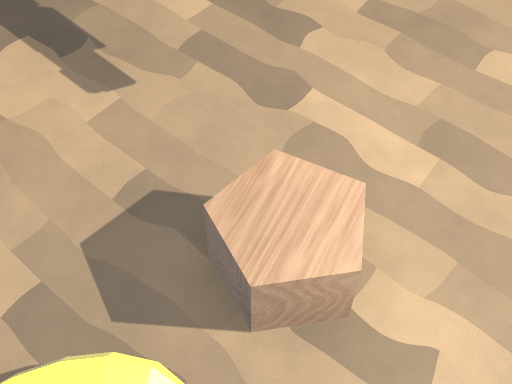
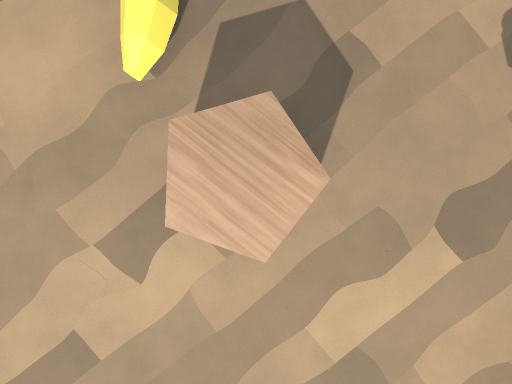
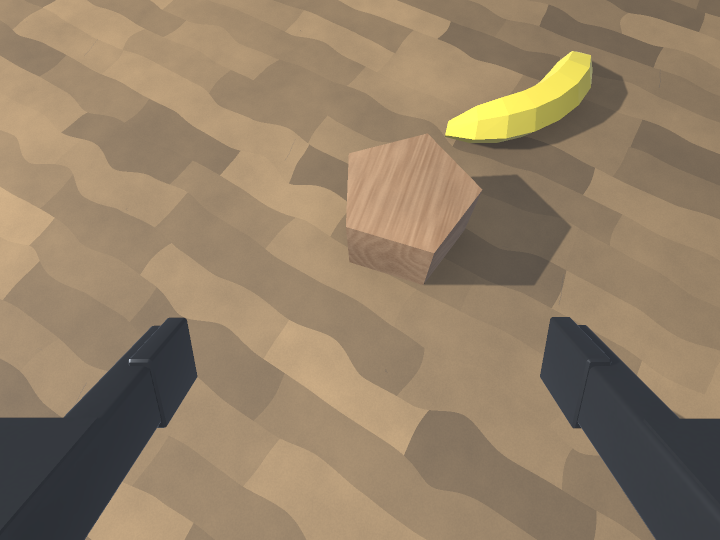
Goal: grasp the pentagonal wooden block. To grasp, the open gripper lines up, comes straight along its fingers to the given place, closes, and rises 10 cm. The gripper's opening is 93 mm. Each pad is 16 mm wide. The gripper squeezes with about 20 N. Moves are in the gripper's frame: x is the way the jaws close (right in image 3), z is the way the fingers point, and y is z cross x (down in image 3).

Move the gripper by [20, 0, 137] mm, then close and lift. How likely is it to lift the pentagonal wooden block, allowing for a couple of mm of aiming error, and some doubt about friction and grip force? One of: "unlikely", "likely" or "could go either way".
likely
